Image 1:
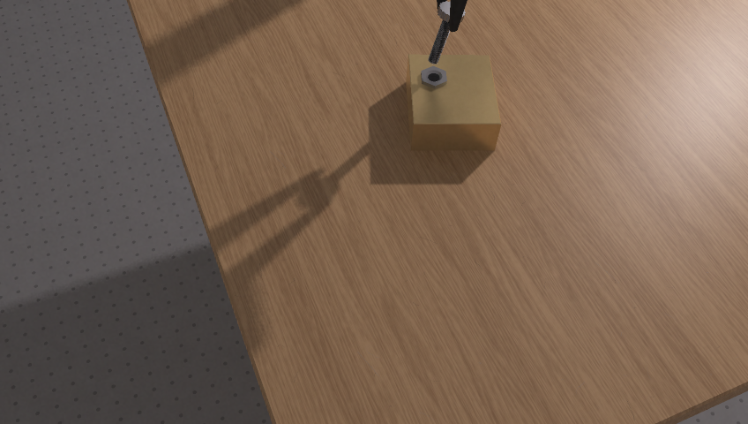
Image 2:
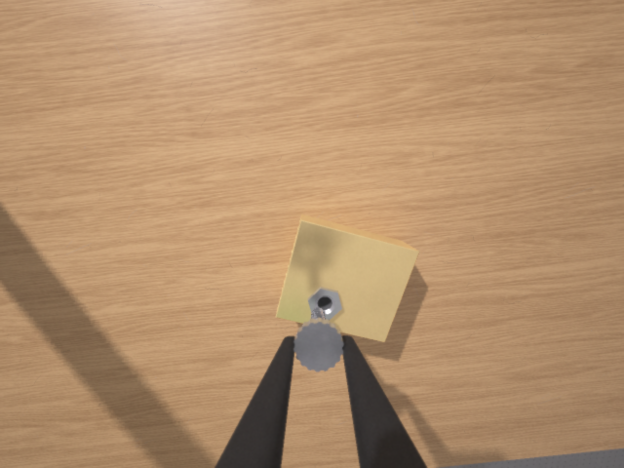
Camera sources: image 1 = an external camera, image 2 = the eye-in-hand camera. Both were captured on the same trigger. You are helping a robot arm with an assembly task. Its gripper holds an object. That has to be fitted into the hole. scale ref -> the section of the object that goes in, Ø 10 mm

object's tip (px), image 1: (432, 61)
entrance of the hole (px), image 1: (434, 75)
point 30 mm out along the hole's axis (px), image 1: (437, 51)
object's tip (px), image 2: (318, 314)
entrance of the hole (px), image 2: (325, 304)
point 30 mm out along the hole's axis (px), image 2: (328, 326)
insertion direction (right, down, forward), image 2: [-0.02, -0.23, 0.97]
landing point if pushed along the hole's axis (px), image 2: (317, 305)
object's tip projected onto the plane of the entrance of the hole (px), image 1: (431, 71)
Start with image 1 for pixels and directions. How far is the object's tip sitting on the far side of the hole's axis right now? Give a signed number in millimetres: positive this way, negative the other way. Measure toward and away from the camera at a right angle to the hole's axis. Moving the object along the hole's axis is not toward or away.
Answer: 5.2
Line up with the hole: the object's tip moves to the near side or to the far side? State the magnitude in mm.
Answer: near side, 5.2 mm
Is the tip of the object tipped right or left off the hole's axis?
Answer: left
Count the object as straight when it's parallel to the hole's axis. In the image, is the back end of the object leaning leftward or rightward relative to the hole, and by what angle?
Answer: Rightward, 12°
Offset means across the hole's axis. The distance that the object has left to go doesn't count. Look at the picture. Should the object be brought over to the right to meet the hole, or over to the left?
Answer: right
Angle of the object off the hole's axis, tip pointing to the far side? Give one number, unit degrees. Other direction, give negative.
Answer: -8
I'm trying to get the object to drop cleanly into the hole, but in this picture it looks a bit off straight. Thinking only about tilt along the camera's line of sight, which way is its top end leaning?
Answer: Away from the camera
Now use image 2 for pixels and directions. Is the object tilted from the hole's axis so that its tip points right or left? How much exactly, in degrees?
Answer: right, 1 degree
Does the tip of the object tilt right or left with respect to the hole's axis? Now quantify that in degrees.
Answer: right, 1 degree
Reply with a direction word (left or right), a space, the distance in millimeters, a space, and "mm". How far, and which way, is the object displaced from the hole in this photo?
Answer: left 5.9 mm
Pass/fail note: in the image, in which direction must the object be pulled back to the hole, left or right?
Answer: Right
